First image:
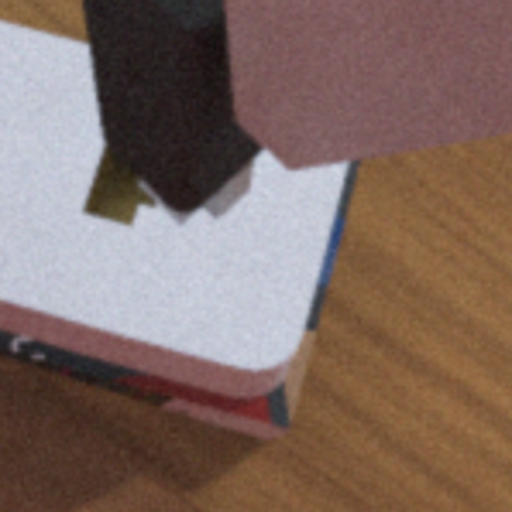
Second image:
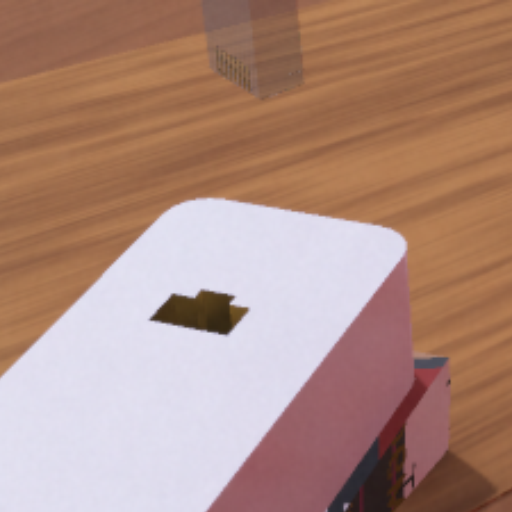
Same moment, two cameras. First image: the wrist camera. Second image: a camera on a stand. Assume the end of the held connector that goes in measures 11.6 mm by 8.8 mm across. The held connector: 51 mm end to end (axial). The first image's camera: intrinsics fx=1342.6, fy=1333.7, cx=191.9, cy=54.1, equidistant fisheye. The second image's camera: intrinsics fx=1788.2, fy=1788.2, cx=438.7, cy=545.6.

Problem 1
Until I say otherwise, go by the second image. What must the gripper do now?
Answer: Turn the held connector 30° counterclockwise, as seen from its rear end. Shift the held connector 11 mm left and 7 mm toward the camera. Then slide it straight in.
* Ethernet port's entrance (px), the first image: (120, 178)
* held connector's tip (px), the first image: (198, 172)
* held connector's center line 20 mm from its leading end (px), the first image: (201, 104)
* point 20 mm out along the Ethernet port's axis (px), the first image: (113, 124)
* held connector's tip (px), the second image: (256, 77)
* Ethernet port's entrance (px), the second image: (199, 314)
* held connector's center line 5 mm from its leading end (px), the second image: (252, 40)
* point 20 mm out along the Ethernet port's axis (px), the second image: (179, 180)
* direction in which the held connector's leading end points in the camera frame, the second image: [0.04, 0.76, 0.65]
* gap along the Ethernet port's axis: 29 mm
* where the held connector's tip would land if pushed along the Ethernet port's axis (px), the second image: (279, 275)
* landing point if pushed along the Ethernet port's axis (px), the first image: (195, 245)
